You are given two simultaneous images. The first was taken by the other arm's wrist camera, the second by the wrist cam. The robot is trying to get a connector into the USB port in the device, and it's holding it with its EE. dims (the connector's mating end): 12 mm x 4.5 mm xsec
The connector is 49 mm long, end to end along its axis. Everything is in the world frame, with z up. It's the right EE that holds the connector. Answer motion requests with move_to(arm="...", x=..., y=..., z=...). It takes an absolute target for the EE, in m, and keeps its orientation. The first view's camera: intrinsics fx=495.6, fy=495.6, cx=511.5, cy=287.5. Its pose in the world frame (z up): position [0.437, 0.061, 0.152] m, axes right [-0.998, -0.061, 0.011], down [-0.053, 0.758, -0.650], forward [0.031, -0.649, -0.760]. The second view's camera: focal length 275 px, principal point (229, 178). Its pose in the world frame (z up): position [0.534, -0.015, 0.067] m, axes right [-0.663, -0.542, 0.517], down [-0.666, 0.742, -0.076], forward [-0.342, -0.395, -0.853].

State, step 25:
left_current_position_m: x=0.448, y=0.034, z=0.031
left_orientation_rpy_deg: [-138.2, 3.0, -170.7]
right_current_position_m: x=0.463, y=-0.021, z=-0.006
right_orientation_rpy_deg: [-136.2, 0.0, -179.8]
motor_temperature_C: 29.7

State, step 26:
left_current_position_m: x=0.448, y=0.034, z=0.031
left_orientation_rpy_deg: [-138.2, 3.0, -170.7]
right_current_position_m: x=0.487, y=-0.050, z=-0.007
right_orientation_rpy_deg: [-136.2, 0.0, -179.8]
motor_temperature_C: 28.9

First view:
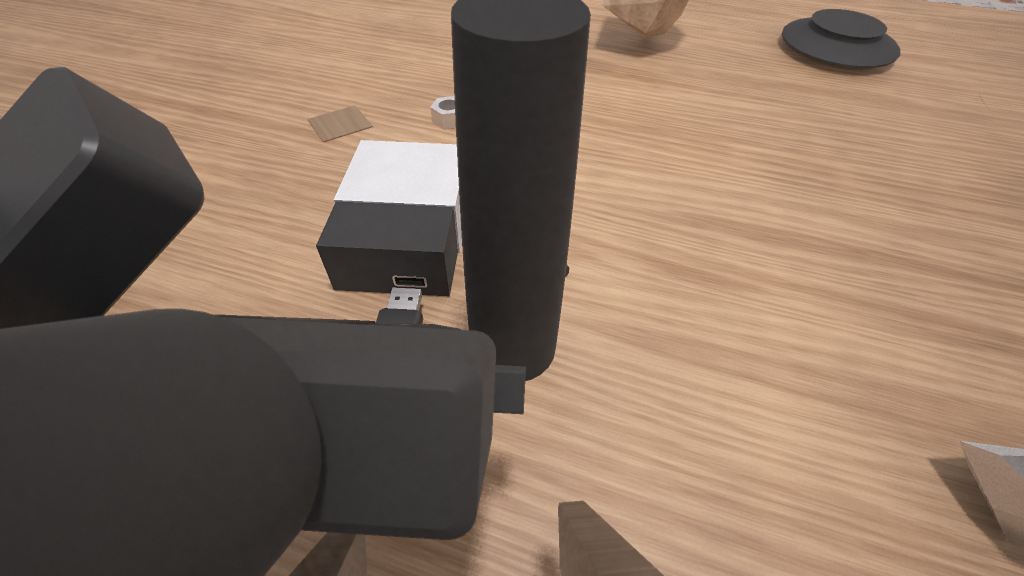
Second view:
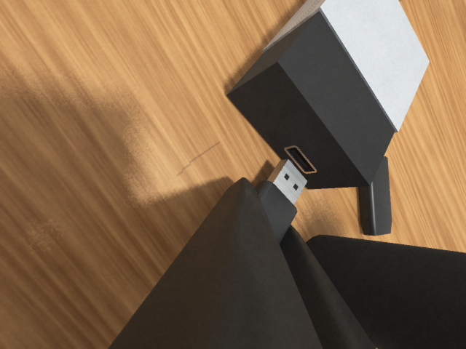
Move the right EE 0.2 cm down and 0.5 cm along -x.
move_to(arm="right", x=0.482, y=-0.050, z=-0.009)
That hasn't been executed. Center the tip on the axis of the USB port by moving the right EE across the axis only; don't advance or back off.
move_to(arm="right", x=0.487, y=-0.050, z=-0.007)
